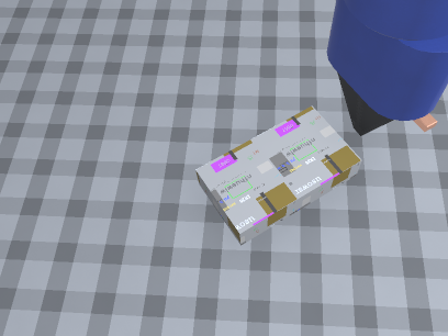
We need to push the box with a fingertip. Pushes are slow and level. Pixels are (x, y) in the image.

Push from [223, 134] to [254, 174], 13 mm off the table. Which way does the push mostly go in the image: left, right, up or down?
down

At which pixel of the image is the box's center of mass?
[278, 172]

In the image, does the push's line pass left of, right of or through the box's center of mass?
Left of it

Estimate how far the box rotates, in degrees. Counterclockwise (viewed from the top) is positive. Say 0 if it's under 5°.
19
